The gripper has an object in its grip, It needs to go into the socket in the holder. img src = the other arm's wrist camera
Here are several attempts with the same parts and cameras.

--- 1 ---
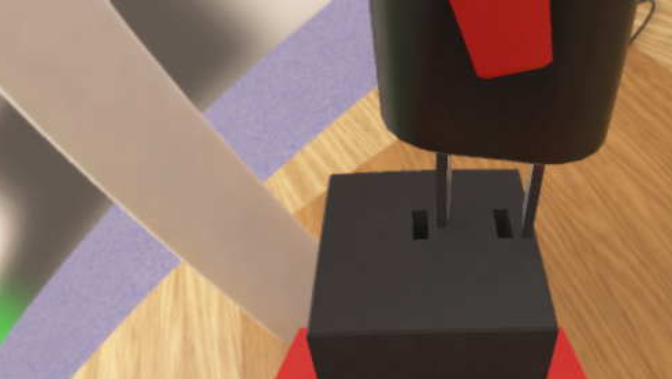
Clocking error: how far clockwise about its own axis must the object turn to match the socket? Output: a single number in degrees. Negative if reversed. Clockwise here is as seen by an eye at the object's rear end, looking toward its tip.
-10.2
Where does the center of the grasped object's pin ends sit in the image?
[485, 218]
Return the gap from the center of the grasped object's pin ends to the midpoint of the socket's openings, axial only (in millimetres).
1.0 mm

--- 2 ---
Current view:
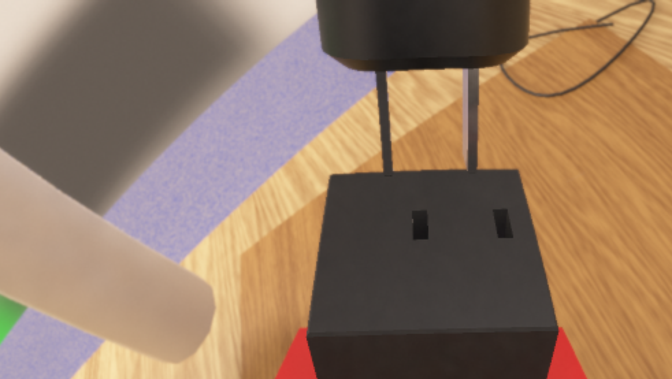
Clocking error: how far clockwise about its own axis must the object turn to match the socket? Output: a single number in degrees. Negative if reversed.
1.5
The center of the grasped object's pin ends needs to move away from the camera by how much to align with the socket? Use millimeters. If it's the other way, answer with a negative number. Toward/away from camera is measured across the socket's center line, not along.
-7.2
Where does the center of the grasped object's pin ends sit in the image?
[429, 166]
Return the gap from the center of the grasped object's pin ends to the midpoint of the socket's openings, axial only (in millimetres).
5.8 mm

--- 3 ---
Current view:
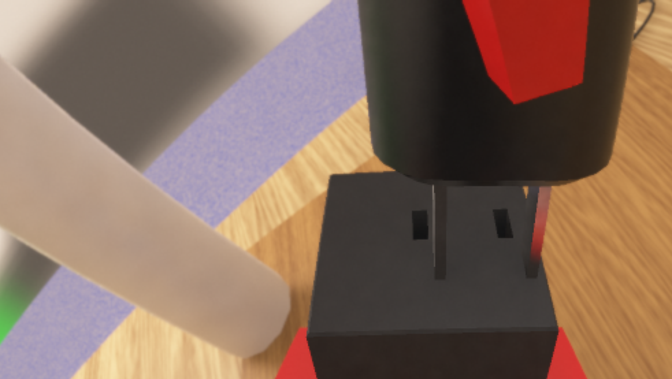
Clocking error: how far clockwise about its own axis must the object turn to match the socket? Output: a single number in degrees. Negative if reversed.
-0.5
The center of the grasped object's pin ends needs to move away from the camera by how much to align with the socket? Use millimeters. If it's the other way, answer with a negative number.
9.3
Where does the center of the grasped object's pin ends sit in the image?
[484, 265]
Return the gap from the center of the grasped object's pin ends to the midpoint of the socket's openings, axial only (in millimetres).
0.1 mm

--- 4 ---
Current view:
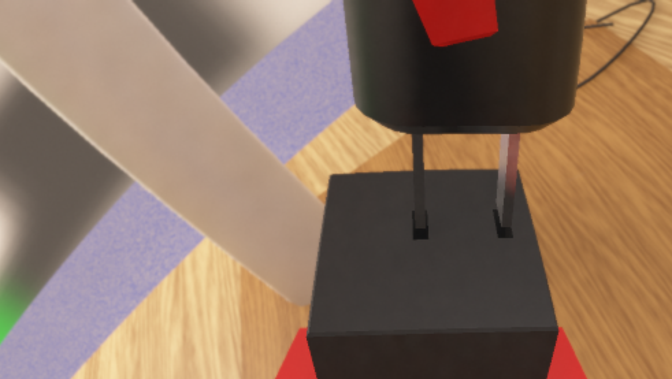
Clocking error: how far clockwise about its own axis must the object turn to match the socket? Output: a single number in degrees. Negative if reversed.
0.0
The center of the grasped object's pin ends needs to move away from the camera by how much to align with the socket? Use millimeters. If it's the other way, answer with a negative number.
0.0
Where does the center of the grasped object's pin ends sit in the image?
[461, 216]
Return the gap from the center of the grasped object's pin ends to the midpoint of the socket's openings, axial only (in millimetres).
1.4 mm

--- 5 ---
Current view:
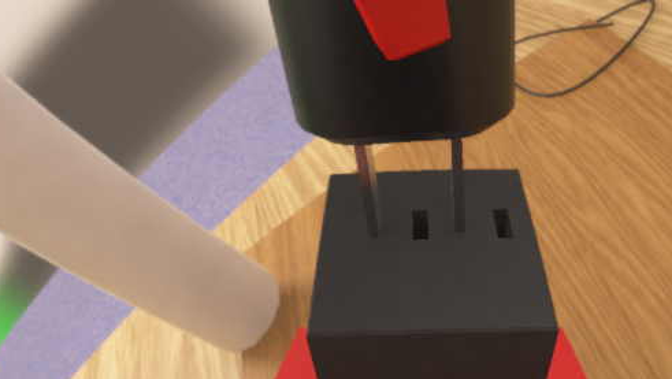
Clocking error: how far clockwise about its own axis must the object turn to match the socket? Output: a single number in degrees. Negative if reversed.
-1.6
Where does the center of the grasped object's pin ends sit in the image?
[417, 222]
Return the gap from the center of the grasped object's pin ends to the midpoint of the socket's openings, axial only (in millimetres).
0.5 mm

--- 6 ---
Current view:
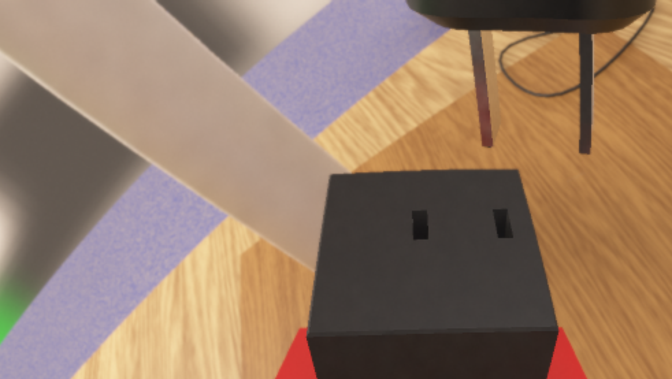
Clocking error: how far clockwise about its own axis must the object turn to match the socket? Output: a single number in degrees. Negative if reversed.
-17.5
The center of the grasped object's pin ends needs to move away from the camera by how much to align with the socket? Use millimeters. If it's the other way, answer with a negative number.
1.0
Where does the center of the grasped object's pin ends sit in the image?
[538, 139]
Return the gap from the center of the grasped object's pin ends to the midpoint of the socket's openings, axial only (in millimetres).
16.6 mm

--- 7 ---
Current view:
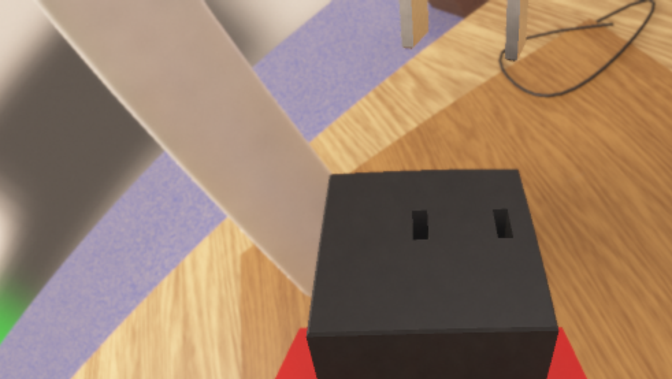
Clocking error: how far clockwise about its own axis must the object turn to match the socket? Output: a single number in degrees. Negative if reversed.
-19.6
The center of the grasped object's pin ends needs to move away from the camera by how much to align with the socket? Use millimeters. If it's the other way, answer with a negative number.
-0.1
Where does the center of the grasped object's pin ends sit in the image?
[464, 46]
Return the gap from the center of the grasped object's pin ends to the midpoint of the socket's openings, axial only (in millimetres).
28.9 mm

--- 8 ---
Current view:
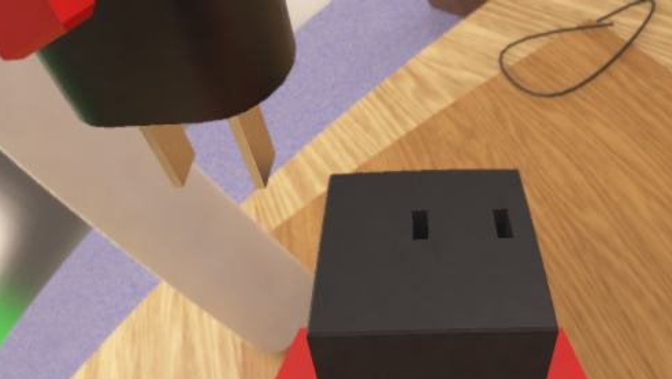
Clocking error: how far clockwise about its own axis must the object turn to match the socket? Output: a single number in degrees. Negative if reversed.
-7.6
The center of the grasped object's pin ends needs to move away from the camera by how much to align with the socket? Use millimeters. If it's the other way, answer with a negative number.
-4.3
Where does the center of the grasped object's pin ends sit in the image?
[225, 172]
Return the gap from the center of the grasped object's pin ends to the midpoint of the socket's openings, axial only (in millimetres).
12.3 mm
